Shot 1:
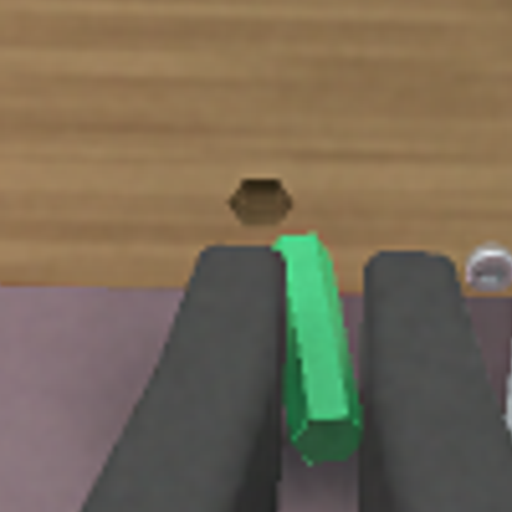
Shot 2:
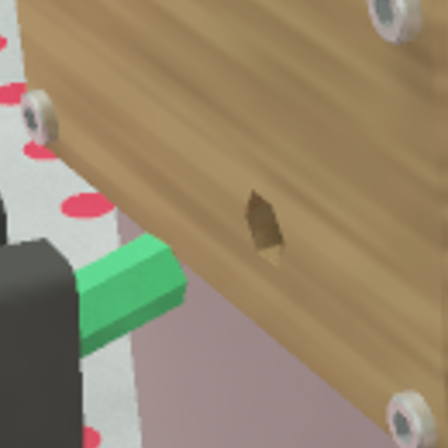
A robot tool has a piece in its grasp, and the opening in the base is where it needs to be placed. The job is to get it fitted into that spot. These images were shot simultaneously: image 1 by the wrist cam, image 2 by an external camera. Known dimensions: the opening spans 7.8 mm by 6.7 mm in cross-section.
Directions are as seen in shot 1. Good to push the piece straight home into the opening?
Not yet. Swing the piece's tail end 5.1° left and 7.8° closer to the camera, pivoting on its tip. Move the piece 3.8 mm left and 1.4 mm farther from the camera. Then slide it straight in.

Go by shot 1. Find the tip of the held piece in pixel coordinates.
[296, 255]

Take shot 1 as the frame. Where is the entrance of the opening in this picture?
[260, 203]

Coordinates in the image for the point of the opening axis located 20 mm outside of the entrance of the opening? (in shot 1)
[262, 308]

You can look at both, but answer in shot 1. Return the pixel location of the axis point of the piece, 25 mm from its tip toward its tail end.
[327, 433]

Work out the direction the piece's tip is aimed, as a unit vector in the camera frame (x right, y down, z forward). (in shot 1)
[-0.09, -0.57, 0.81]

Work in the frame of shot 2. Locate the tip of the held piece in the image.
[166, 267]

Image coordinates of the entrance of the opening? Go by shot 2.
[264, 228]

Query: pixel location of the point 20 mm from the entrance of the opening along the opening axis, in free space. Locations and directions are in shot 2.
[79, 289]

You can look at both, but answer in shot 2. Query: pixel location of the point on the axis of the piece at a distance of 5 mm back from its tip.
[122, 291]

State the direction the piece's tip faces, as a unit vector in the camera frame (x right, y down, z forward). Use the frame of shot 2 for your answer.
[0.77, -0.50, 0.41]

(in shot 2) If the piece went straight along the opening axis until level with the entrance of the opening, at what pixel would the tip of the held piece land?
[283, 229]

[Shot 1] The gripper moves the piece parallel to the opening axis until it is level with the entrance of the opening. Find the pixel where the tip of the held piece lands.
[293, 192]
